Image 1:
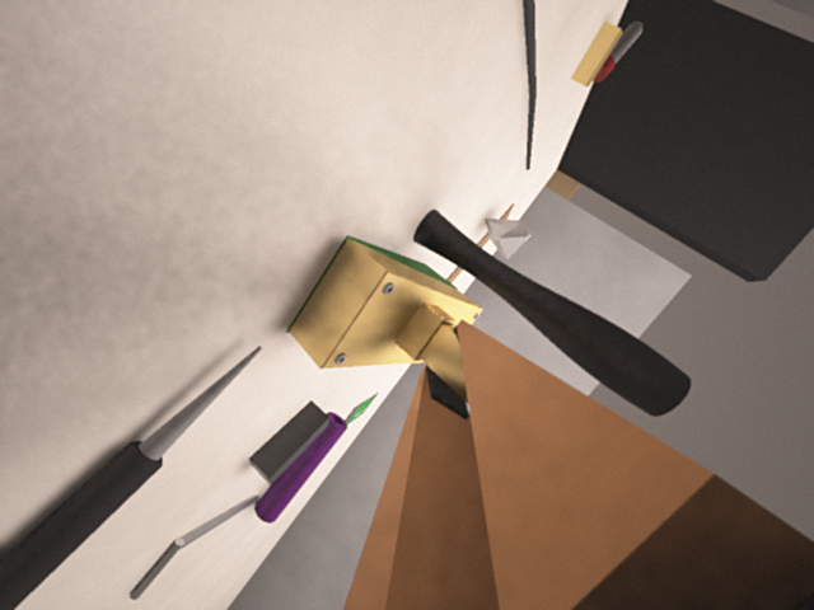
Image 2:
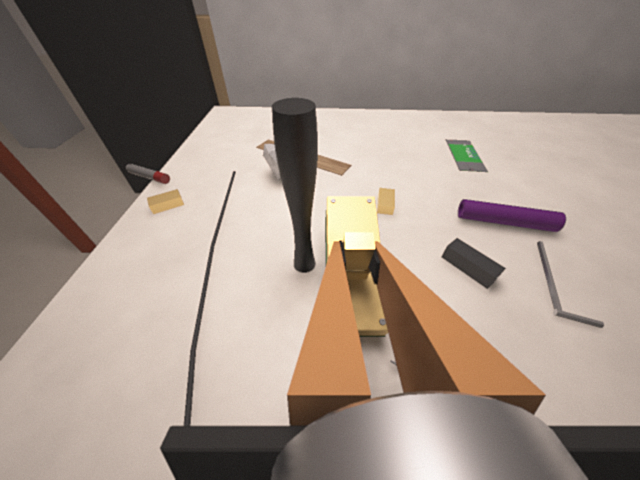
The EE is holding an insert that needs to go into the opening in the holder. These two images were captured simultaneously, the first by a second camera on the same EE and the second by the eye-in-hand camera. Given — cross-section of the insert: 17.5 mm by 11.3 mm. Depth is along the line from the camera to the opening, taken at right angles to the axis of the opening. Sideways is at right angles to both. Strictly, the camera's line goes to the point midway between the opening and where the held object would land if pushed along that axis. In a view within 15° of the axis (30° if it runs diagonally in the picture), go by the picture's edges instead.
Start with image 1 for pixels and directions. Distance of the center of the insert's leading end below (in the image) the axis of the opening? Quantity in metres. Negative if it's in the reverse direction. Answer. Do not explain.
0.000
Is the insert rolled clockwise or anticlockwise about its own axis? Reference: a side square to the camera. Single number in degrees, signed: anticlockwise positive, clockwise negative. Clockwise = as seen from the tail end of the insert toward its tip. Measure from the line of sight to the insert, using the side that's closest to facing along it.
14
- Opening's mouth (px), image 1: (436, 340)
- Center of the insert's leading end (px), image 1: (436, 341)
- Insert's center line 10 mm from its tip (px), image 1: (453, 356)
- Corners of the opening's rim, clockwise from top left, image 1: (443, 322), (453, 324), (429, 356), (417, 357)
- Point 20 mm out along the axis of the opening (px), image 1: (471, 371)
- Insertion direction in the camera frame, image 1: [-0.68, -0.59, 0.45]
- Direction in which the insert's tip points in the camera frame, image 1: [-0.68, -0.59, 0.45]
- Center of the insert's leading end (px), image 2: (353, 262)
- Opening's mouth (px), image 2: (353, 262)
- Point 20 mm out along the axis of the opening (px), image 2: (356, 250)
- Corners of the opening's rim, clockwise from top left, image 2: (340, 254), (365, 254), (367, 270), (340, 270)
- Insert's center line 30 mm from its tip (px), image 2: (359, 242)
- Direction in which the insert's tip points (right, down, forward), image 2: [0.00, 0.48, 0.88]
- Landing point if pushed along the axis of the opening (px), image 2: (353, 262)
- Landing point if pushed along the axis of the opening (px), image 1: (435, 340)
